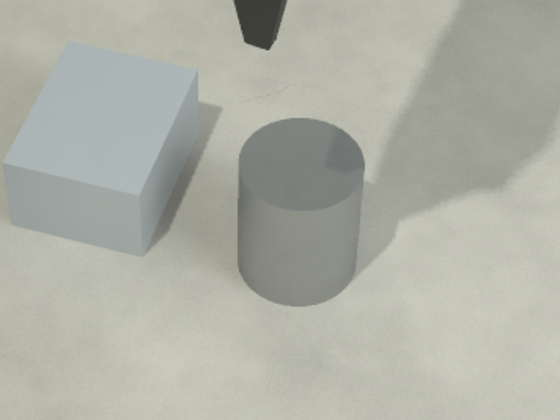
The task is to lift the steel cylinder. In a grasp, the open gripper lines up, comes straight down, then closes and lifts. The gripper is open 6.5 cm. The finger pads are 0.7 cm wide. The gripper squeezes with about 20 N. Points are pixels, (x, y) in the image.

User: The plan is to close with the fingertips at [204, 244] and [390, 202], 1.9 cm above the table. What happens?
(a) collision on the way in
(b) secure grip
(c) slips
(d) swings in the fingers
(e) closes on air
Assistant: b
